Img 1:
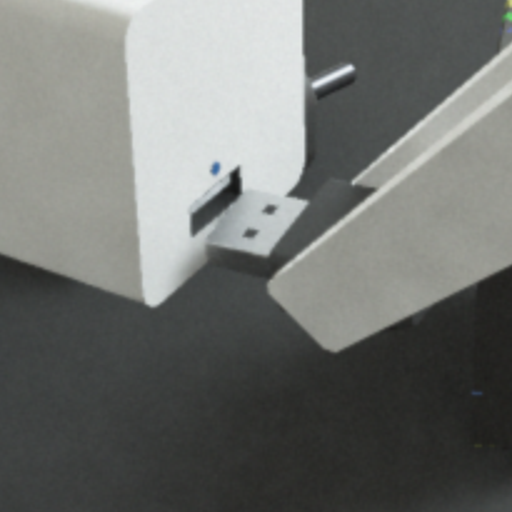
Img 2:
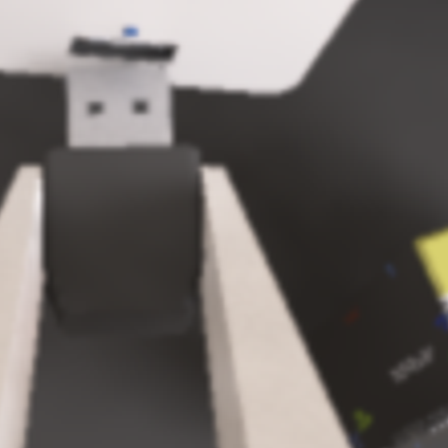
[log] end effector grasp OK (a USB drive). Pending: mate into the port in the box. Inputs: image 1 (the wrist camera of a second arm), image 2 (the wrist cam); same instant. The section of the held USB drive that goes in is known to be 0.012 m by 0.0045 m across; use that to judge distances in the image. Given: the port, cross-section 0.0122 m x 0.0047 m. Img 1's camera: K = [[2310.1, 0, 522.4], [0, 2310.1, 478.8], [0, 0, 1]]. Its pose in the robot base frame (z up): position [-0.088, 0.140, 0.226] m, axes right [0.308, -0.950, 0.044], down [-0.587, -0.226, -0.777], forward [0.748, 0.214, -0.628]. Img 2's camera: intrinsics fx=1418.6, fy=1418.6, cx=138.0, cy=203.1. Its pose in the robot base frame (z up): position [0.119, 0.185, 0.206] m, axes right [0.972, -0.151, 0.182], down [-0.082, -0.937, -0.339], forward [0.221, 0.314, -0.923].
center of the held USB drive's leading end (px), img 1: [227, 226]
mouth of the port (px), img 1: [215, 200]
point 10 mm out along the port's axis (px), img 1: [278, 221]
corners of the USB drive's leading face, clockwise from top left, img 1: [246, 186], [252, 212], [208, 265], [202, 240]
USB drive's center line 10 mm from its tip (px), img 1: [290, 240]
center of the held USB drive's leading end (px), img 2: [117, 75]
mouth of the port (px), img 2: [123, 49]
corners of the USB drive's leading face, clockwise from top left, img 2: [67, 66], [167, 64], [166, 83], [68, 85]
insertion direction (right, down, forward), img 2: [0.01, -0.94, 0.35]
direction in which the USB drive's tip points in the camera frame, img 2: [-0.03, -0.91, 0.42]
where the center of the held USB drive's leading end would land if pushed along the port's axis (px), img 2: [117, 62]
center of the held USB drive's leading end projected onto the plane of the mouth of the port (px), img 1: [216, 222]

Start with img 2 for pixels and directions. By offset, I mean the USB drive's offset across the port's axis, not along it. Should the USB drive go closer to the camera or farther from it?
Closer

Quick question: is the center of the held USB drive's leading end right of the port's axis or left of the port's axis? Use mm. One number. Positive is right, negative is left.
-0.6

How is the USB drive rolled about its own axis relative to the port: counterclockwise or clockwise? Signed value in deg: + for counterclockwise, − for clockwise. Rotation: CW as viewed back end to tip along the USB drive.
10

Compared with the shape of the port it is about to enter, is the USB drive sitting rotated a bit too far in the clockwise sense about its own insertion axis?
No

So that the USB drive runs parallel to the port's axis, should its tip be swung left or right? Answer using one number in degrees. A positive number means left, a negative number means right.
-2

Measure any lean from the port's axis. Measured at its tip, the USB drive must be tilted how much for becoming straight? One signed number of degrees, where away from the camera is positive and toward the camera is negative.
-5°

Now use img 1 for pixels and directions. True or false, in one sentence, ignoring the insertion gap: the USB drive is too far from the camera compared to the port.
True, it is too far from the camera.
